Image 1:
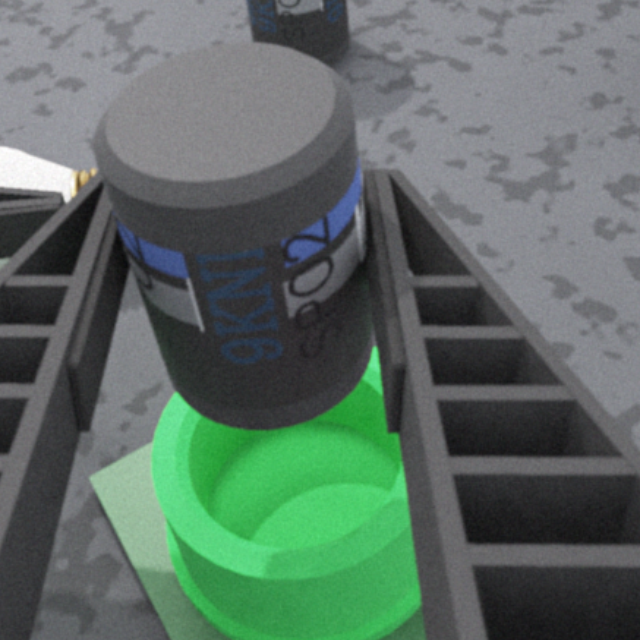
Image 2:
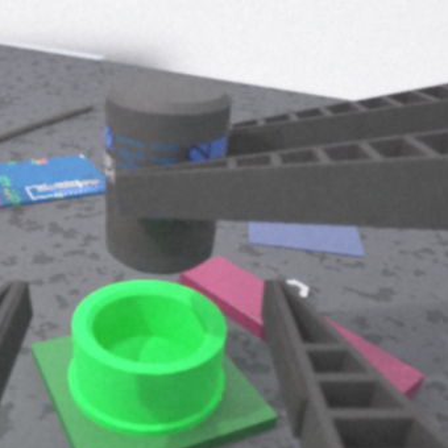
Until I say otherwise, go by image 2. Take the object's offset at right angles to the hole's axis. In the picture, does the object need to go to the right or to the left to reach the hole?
It needs to go to the left.
